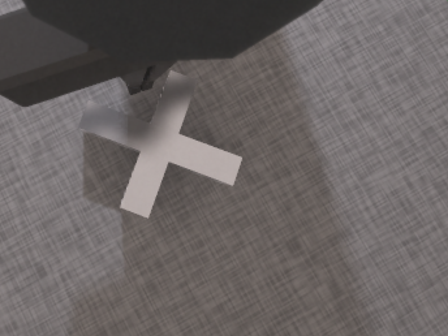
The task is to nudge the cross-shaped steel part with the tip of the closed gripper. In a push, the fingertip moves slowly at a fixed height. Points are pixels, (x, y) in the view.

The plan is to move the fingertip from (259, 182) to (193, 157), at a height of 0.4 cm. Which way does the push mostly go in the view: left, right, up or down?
left

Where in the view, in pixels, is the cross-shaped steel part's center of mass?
(157, 143)

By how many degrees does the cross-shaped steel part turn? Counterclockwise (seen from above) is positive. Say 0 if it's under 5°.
0
